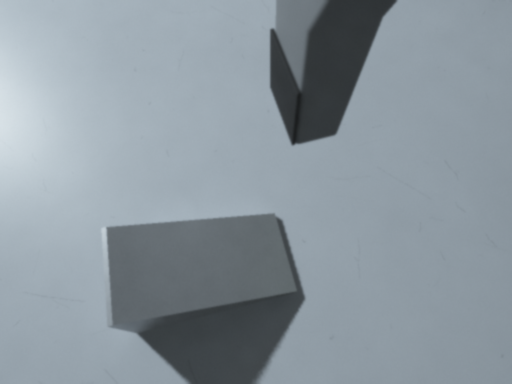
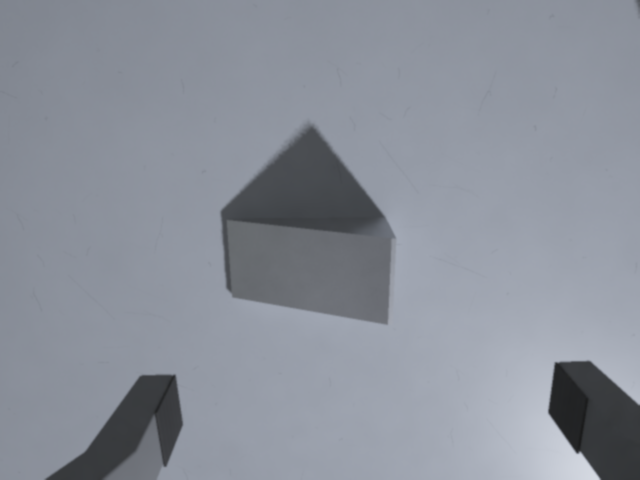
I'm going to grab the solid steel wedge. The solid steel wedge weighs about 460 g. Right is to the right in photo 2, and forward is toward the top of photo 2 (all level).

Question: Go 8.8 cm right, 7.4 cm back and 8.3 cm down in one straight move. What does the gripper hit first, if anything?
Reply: Nothing
